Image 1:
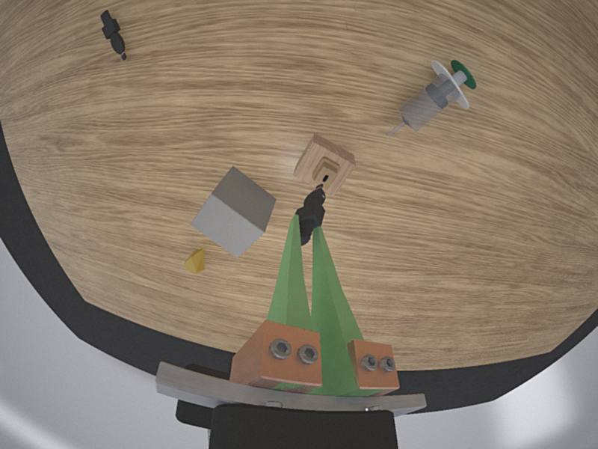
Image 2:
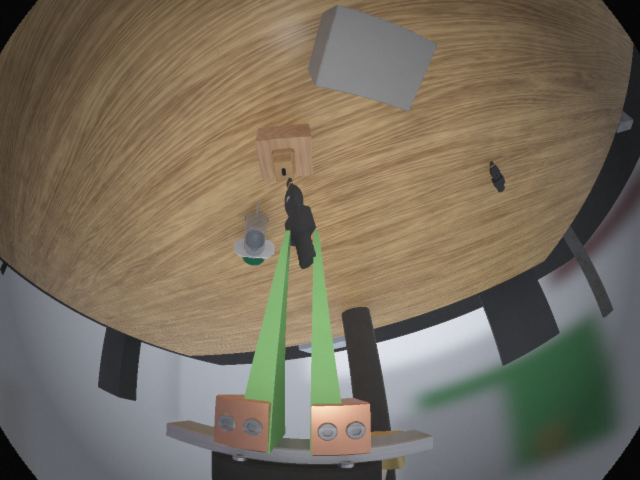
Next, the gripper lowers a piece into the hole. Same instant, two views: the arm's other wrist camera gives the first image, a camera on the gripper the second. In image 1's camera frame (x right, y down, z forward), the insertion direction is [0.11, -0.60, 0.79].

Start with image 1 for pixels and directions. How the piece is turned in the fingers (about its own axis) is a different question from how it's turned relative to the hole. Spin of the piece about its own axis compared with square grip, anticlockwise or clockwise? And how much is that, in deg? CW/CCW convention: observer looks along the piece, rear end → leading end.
Unclear from this view: probably between 48° clockwise and 16° clockwise. I'd look again from closer, or from another side.
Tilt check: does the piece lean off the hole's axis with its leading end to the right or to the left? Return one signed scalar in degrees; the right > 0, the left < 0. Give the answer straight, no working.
7
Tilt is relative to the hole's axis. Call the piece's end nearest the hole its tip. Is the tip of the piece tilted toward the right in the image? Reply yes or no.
yes
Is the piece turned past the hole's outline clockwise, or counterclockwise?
clockwise
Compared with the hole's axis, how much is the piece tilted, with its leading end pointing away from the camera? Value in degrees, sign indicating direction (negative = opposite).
1
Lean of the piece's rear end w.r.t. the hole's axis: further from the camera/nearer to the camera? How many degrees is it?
nearer, 1°
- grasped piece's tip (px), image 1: [320, 185]
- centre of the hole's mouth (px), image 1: [325, 178]
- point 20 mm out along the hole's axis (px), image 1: [324, 191]
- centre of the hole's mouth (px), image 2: [283, 172]
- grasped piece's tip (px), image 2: [288, 180]
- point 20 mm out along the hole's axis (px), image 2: [283, 190]
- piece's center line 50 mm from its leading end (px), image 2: [302, 238]
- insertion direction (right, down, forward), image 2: [-0.11, -0.78, 0.61]
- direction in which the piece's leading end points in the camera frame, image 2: [-0.23, -0.75, 0.63]
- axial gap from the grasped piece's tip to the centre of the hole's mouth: 12.0 mm
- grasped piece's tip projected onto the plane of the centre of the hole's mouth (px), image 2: [288, 169]
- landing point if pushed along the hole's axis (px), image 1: [320, 177]
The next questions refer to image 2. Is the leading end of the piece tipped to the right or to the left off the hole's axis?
left
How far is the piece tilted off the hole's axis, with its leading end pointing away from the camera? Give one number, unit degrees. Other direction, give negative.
2
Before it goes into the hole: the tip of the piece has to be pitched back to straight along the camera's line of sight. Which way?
Toward the lens
